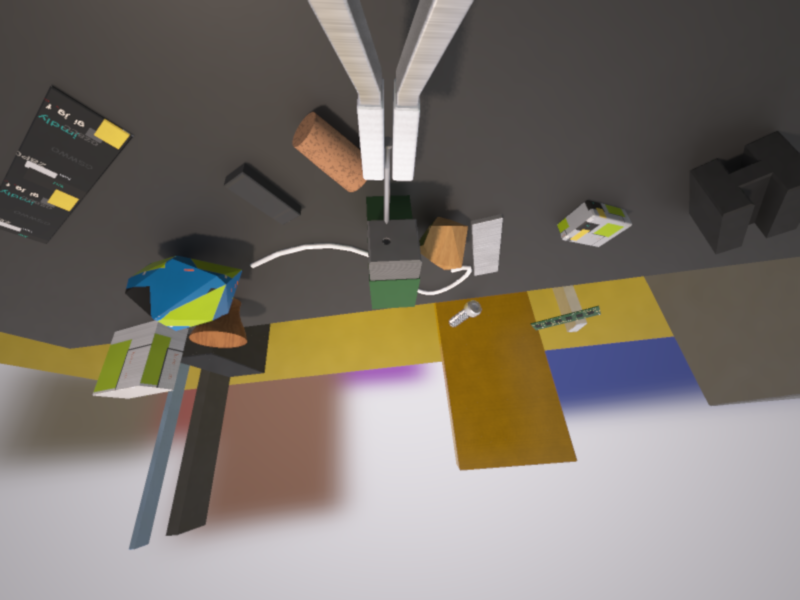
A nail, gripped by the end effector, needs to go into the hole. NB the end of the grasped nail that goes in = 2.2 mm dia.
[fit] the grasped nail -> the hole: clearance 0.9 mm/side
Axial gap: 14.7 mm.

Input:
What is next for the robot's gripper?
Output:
Swing the nail's back end 4° away from the viewer, pivoting on its tip. Move the nail 0.08 cm away from the viewer. Then guide it straight in.
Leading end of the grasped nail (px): (386, 223)
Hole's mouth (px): (386, 241)
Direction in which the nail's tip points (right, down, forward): [-0.05, 0.37, 0.93]
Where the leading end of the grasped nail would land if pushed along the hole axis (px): (386, 242)
